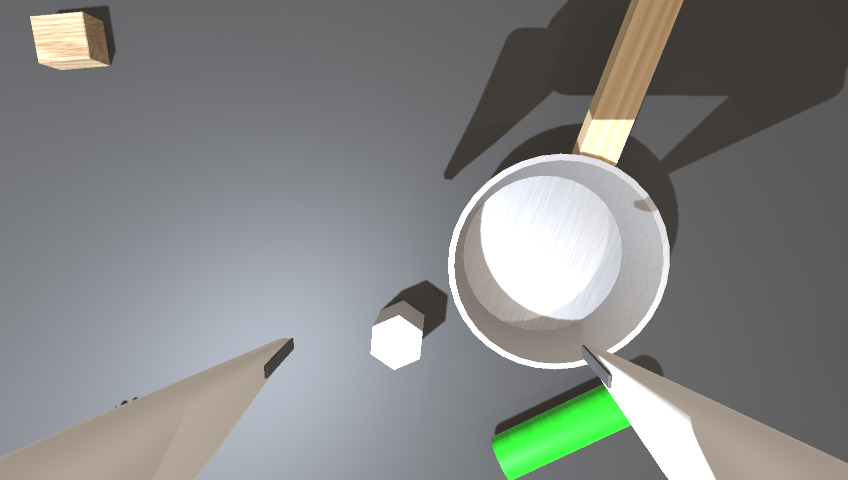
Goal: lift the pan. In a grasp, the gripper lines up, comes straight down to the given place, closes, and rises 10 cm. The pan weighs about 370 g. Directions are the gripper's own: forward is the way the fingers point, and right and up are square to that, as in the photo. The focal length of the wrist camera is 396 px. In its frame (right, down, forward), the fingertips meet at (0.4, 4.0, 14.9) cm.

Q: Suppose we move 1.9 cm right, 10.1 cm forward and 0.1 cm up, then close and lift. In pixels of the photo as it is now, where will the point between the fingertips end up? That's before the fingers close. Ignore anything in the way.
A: (467, 281)

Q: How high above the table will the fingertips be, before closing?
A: 2.2 cm

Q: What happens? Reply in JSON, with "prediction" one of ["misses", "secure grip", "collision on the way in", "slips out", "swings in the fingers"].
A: {"prediction": "swings in the fingers"}
